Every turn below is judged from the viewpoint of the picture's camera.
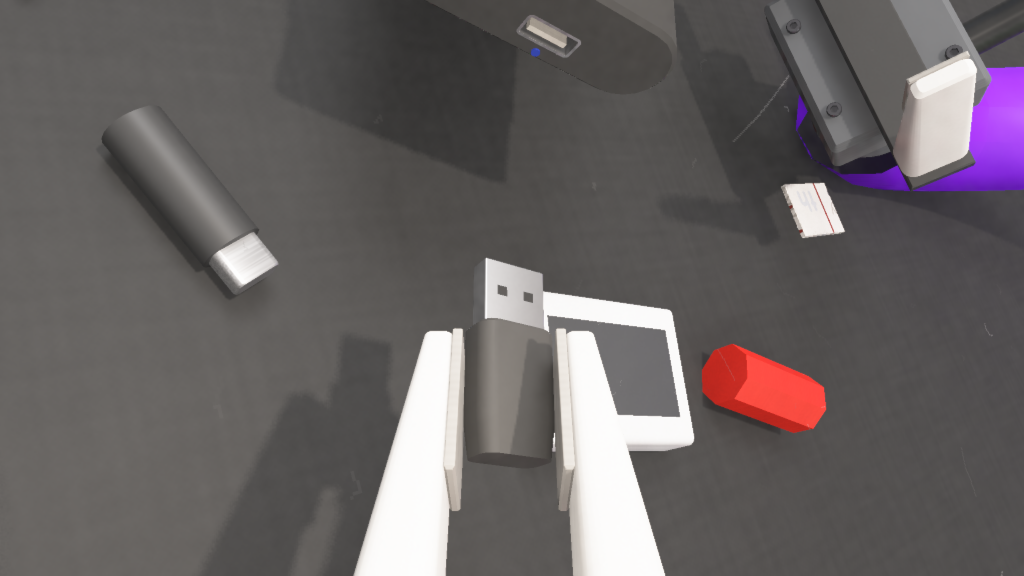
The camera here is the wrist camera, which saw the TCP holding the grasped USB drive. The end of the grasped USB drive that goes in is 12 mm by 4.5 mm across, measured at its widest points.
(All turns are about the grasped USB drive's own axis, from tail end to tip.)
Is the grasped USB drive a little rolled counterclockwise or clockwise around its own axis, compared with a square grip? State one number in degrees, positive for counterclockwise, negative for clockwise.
-31
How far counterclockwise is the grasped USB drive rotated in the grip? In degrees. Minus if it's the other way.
-31
